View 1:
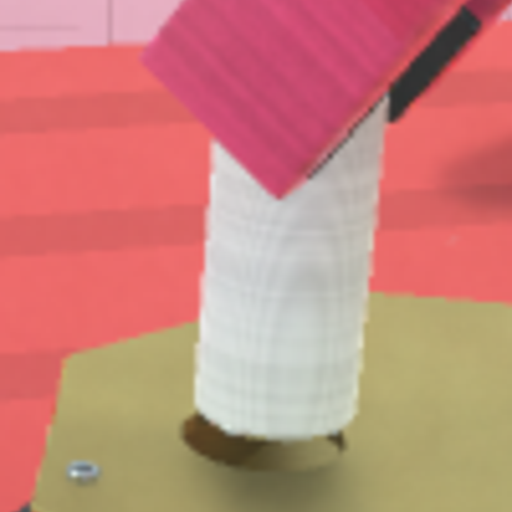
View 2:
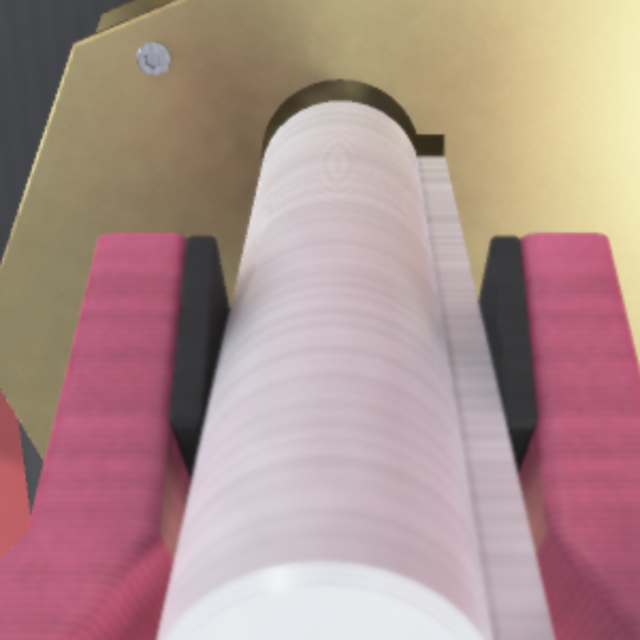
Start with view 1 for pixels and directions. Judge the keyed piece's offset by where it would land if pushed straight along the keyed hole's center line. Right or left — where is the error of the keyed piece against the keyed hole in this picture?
Right

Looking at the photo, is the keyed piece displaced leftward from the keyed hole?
No
